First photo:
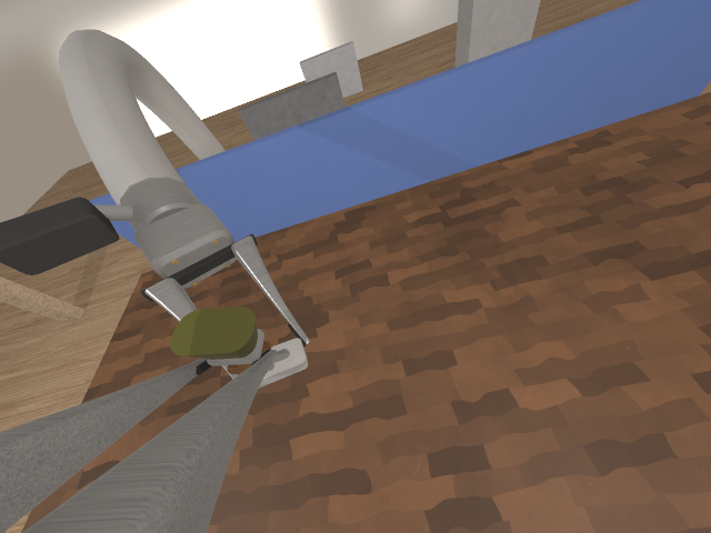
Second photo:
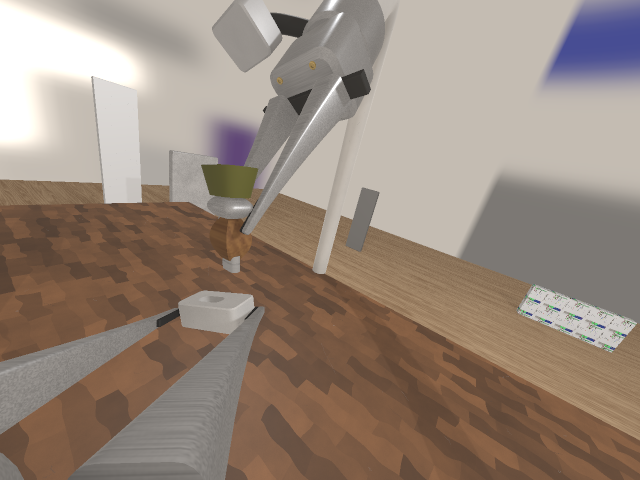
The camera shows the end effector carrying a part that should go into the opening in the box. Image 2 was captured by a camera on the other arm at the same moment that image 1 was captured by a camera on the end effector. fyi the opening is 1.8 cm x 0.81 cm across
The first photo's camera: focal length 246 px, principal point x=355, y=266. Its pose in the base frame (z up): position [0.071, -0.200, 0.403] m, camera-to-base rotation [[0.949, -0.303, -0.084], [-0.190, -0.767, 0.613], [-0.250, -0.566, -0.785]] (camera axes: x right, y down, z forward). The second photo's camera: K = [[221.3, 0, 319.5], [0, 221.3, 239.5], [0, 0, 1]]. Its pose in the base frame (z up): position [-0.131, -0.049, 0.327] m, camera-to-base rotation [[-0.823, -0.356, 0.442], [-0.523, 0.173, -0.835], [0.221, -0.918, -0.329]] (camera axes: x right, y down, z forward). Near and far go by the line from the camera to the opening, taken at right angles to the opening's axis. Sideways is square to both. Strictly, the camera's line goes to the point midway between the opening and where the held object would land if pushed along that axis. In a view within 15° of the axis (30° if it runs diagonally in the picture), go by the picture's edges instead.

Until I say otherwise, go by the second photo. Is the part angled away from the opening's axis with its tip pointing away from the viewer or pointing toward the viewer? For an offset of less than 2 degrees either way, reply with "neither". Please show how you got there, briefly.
If it were straight, the part would be seen about 76° from end-on
It's seen about 69° from end-on
Its rear end leans 76 - 69 = 7° toward the viewer, so its tip points away from the viewer
Answer: away

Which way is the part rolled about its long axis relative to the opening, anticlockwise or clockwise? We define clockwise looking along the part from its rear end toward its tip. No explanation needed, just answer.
clockwise

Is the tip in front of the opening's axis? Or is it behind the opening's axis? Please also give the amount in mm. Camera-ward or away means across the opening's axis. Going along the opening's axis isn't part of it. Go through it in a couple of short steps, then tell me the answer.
The second photo: tip at x=231, y=269, opening at x=211, y=299
The first photo: tip at x=263, y=367, opening at x=278, y=356
Let g be the gap along the axis, d the offset away from the second photo's camera, and s the offset to the right in the second photo
s ≈ 14.2 mm
In the second photo it looks 16.0 mm out along the axis: 0.94 g + 0.35 d - 0.02 s = 16.0
In the first photo it looks -1.5 mm out along the axis: 0.38 g - 0.76 d - 0.53 s = -1.5
Solving: g = 17.1 mm, d = 0.6 mm
Answer: behind, 0.6 mm

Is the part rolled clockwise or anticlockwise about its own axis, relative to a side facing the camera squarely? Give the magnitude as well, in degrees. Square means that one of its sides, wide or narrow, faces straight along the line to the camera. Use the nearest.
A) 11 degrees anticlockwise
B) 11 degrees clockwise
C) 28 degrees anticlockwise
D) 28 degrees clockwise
C

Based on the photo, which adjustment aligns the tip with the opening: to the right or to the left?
left

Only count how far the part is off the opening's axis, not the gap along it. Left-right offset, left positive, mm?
-14.2 mm
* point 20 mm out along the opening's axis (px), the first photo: x=273, y=346
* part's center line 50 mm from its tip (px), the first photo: x=228, y=341
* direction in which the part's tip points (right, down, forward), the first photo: [0.06, 0.60, 0.80]
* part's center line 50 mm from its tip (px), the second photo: x=229, y=192
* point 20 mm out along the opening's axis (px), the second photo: x=206, y=269
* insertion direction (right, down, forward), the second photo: [0.06, 0.98, 0.16]
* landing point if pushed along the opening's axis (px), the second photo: x=234, y=293
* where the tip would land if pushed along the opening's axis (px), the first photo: x=268, y=374

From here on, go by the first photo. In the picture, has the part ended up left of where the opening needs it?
Yes

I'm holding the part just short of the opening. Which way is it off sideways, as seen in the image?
Left.
